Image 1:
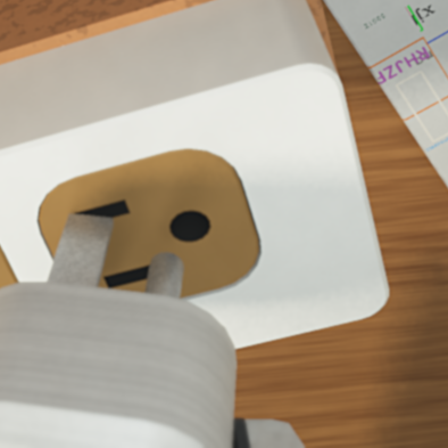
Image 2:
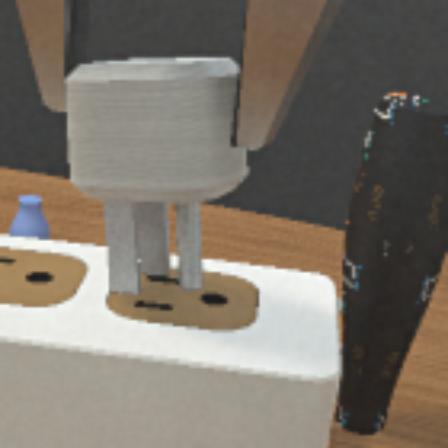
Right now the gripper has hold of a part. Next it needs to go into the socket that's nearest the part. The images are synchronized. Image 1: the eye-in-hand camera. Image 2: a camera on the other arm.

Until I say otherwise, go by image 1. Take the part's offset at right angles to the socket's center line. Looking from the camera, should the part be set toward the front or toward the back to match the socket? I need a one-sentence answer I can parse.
It should be set toward the front.
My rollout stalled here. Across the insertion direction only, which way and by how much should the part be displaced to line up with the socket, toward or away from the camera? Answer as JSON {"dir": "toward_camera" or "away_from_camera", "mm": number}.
{"dir": "toward_camera", "mm": 2.1}
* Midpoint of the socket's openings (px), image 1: [150, 236]
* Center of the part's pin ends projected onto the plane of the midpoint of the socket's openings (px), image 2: [163, 295]
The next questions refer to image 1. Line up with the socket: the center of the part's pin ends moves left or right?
Right
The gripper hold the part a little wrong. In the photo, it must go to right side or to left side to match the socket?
Right side
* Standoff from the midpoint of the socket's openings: 2.0 mm
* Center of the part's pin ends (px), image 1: [126, 259]
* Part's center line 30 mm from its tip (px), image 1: [91, 415]
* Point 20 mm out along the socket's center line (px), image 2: [193, 200]
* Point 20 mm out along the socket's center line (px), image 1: [159, 340]
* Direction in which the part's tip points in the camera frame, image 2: [0.02, 0.93, 0.36]
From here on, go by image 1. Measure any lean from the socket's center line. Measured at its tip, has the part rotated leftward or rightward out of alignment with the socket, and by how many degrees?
Rightward, 10°
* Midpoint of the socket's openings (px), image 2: [184, 295]
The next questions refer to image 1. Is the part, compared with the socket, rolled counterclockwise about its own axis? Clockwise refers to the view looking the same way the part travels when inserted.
No
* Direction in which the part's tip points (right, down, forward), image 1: [0.17, -0.48, 0.86]
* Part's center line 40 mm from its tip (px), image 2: [154, 81]
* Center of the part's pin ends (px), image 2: [164, 286]
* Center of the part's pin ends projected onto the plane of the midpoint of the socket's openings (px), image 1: [125, 249]
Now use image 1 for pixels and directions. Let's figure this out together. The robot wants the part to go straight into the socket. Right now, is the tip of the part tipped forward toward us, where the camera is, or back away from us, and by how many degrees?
Back away from us, 5 degrees.
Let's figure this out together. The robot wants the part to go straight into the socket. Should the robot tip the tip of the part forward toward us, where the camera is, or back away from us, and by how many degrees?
Forward toward us, 5 degrees.
